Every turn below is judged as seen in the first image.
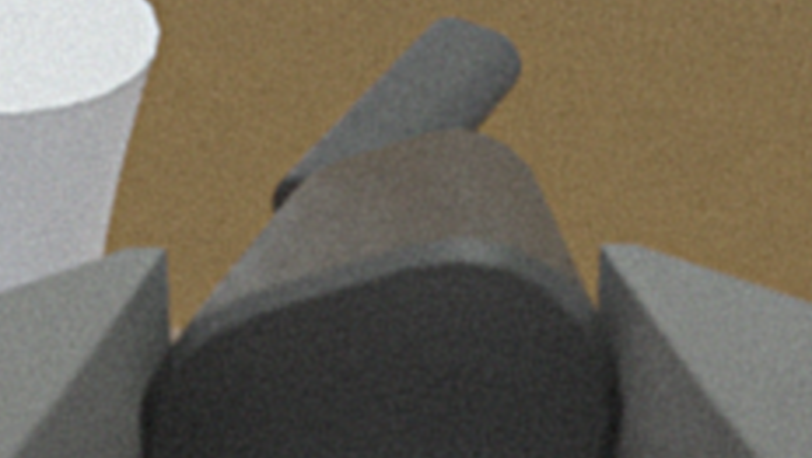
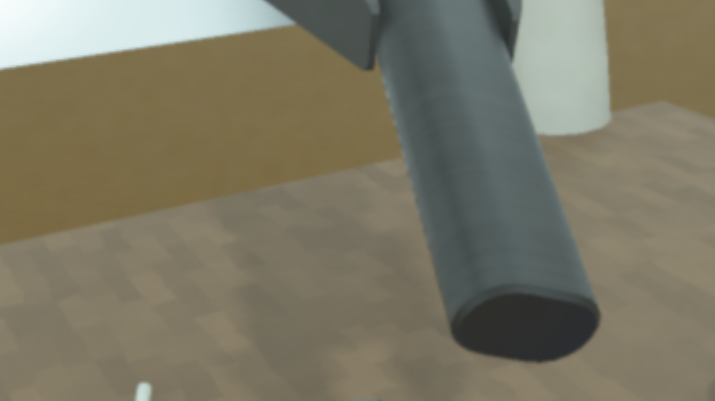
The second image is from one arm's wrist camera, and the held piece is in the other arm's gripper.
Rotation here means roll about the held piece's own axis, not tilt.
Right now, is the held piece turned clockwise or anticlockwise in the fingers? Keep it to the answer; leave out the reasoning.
Anticlockwise
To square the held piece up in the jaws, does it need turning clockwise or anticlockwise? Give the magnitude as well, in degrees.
Clockwise, 17°
